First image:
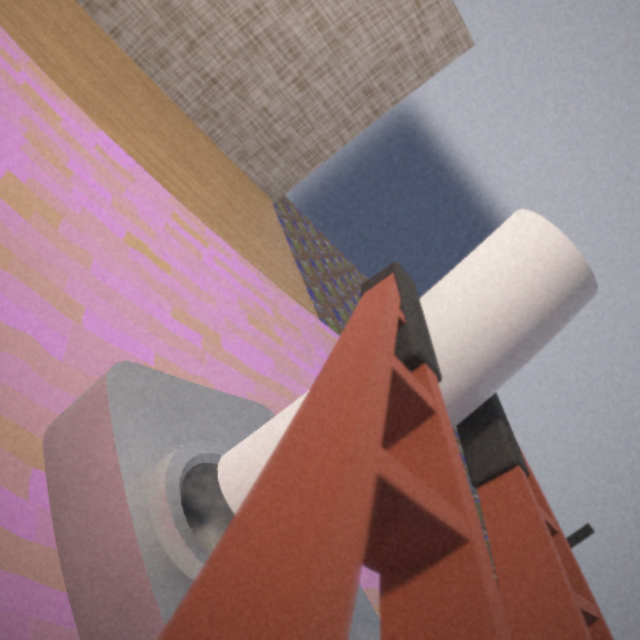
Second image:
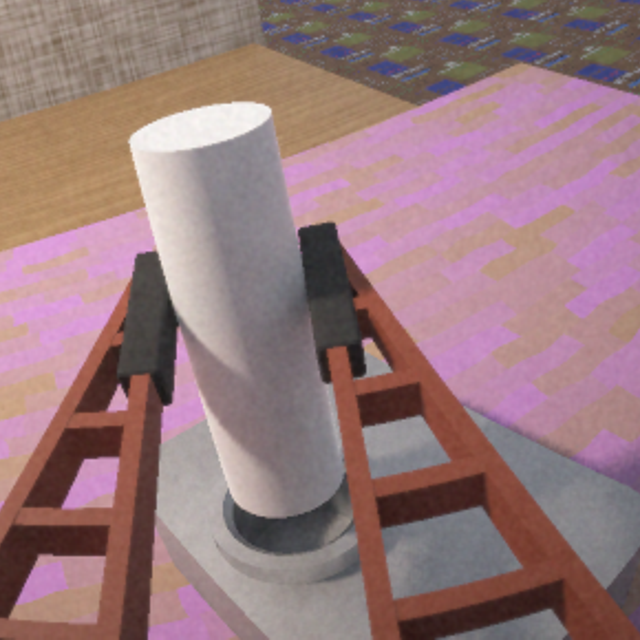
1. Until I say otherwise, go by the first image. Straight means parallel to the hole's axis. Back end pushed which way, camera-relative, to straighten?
Toward the camera.
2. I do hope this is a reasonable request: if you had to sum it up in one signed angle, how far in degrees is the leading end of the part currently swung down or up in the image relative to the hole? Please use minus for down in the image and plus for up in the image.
-4°
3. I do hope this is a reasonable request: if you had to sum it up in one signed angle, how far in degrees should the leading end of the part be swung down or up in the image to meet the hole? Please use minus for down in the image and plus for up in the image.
+4°
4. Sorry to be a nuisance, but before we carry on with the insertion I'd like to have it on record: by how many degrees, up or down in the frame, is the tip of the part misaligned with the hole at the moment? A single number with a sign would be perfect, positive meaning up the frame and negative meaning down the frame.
-4°
